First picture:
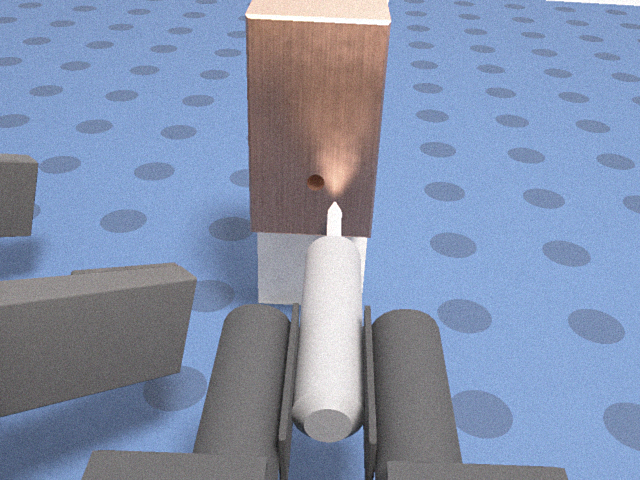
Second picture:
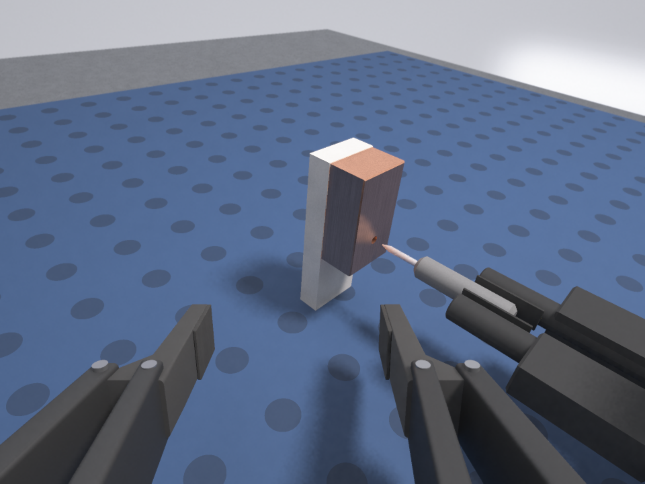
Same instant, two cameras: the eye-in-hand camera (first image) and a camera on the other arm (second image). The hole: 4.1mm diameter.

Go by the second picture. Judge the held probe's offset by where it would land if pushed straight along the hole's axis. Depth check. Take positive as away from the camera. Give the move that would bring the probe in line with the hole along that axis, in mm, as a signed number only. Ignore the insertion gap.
-6.0
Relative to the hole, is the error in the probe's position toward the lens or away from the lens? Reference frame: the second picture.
Away from the lens
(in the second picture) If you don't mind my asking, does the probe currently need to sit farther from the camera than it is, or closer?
closer
